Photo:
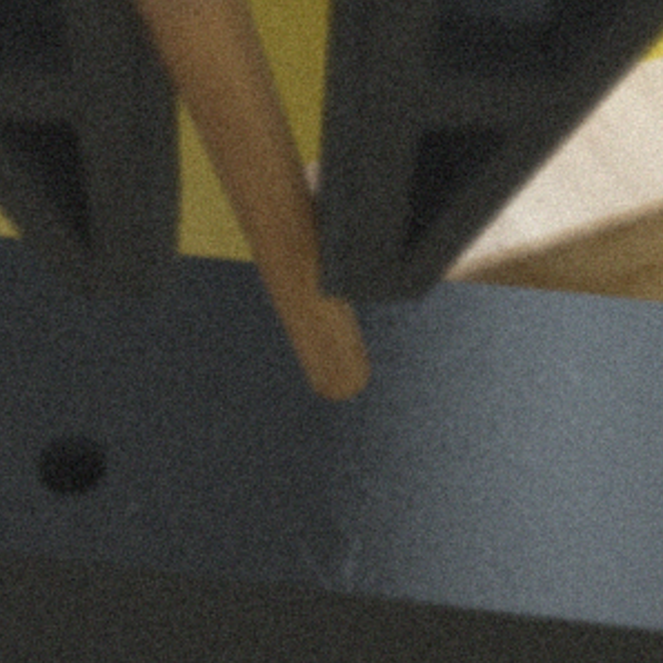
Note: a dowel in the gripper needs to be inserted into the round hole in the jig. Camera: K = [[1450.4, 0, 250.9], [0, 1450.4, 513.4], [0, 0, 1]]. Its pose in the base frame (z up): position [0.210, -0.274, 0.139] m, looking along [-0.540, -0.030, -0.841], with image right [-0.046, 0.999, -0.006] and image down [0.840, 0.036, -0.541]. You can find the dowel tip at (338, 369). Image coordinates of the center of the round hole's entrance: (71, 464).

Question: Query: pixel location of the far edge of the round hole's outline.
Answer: (71, 434)
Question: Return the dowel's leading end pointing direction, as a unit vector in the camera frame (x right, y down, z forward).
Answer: [0.20, 0.28, 0.94]
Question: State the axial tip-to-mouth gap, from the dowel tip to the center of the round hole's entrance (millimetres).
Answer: 10.0
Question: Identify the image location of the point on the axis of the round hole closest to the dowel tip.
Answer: (56, 383)
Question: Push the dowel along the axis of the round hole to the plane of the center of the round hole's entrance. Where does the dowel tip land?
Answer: (333, 451)
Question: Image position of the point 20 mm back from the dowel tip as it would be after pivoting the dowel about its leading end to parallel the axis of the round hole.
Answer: (354, 158)
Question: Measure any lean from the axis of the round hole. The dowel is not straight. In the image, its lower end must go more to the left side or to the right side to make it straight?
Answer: left
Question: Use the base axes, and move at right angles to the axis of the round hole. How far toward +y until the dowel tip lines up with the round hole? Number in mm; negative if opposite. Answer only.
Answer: -19.8
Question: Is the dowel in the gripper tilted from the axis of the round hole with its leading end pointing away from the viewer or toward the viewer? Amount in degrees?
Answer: 15° away
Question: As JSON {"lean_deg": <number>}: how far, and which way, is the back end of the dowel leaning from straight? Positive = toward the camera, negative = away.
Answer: {"lean_deg": 15}
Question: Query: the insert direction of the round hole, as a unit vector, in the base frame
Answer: [0.00, 0.00, -1.00]
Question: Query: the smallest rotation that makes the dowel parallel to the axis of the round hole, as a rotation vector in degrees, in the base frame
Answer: [-11, -16, 0]
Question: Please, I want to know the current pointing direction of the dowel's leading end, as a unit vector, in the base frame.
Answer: [-0.28, 0.19, -0.94]
